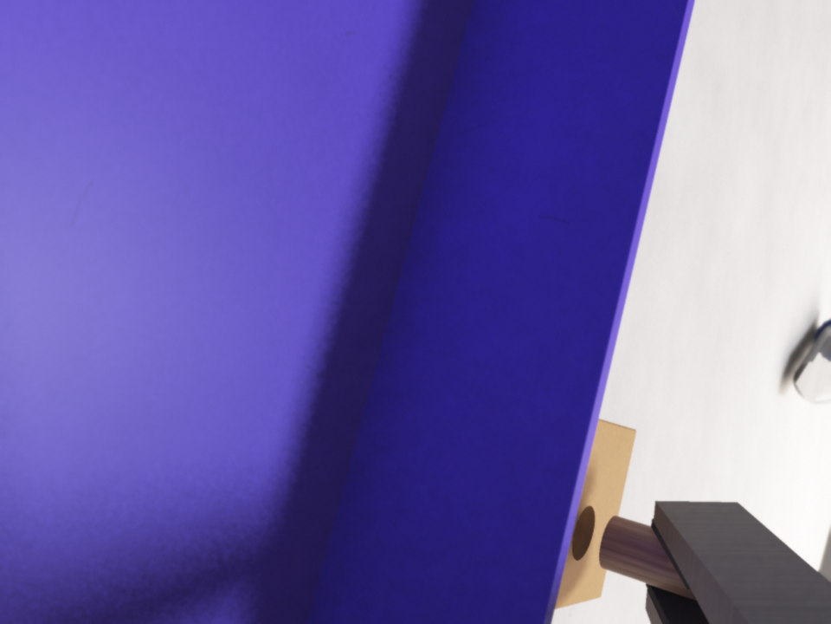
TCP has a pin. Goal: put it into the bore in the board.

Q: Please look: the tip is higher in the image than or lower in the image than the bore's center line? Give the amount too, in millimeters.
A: lower, 0.1 mm
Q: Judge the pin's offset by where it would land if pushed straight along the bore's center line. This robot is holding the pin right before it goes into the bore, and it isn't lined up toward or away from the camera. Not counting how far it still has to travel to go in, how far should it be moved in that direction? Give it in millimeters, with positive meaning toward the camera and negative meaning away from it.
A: +2.2 mm
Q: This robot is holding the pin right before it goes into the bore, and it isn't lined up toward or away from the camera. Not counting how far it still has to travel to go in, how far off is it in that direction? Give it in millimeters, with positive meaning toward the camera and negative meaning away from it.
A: -2.2 mm
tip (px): [609, 541]
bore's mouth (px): [583, 533]
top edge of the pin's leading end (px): [616, 515]
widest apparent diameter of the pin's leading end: 55 px
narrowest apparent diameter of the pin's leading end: 17 px
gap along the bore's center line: 4.6 mm
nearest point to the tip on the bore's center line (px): [606, 540]
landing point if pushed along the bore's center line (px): [587, 534]
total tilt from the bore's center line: 0 degrees
